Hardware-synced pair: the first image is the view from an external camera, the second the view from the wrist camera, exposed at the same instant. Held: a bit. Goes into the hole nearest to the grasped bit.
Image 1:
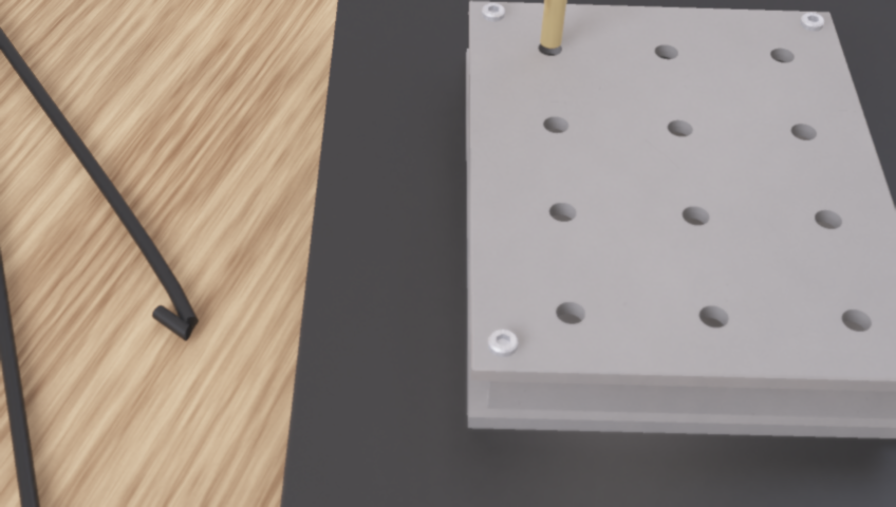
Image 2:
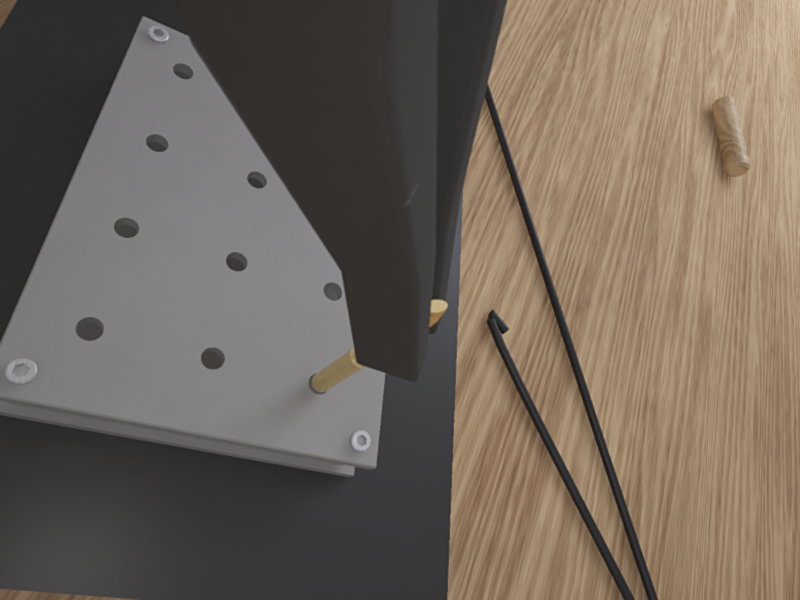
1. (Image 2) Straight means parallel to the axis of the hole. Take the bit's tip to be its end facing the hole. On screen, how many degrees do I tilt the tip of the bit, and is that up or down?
2°, down
